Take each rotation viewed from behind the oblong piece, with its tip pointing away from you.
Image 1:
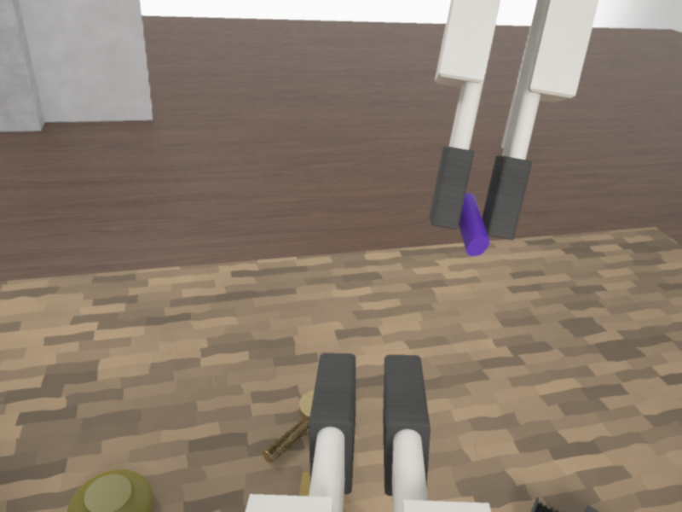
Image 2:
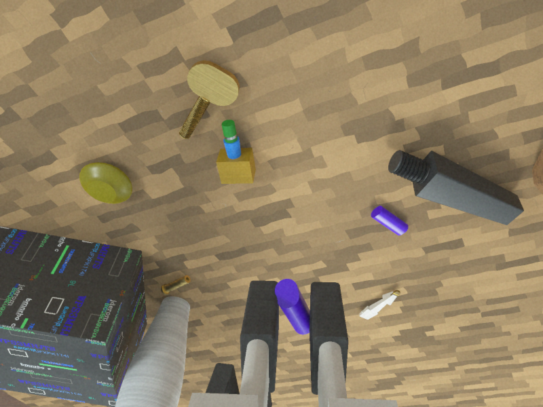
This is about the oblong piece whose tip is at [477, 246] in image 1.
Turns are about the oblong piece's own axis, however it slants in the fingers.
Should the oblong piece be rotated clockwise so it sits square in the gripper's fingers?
Yes
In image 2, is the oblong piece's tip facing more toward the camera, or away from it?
Away
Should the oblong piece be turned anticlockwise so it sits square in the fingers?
No
